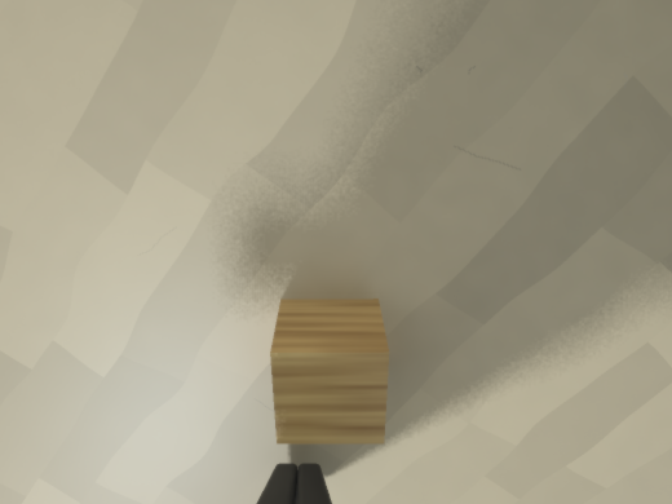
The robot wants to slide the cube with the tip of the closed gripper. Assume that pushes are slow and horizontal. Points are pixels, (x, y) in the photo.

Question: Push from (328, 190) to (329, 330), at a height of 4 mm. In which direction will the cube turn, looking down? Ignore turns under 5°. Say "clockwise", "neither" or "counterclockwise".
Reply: neither
